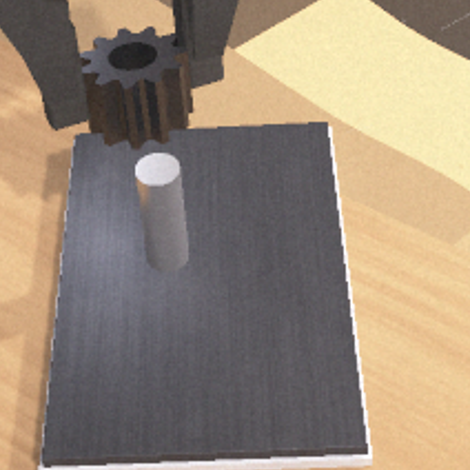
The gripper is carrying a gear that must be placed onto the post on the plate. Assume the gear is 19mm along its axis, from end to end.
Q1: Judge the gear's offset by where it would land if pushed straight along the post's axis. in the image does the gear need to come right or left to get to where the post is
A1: right
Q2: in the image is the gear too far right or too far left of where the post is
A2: too far left
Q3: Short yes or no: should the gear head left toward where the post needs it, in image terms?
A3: No
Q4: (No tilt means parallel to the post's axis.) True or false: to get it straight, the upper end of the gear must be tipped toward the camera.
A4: True
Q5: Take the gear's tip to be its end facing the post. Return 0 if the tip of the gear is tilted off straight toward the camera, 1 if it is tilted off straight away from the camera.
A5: 0
